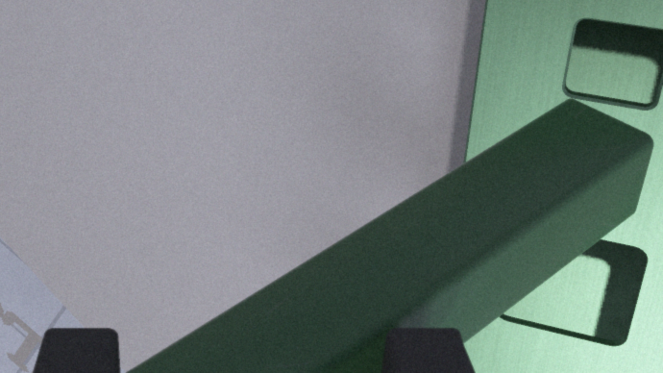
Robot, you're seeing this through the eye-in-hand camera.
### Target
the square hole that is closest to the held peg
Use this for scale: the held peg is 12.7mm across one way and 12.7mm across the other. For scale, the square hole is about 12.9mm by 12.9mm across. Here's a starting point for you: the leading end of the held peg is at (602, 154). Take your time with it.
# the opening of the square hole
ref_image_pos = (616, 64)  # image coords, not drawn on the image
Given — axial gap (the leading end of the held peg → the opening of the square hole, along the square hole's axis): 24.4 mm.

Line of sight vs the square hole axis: 28°
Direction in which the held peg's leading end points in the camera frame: [0.76, -0.36, 0.54]
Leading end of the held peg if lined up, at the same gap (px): (603, 154)
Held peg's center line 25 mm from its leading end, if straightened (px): (585, 275)
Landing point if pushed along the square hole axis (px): (615, 65)
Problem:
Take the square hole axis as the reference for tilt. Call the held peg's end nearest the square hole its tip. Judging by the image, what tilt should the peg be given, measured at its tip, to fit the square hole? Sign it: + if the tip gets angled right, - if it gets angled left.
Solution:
-28°
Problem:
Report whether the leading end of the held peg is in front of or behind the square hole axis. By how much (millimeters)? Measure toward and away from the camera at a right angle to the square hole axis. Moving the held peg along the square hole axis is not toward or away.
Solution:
Behind, 0.1 mm
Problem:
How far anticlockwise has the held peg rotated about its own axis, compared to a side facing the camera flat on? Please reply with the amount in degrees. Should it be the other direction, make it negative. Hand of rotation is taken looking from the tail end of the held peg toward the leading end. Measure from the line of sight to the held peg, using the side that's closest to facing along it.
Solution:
33
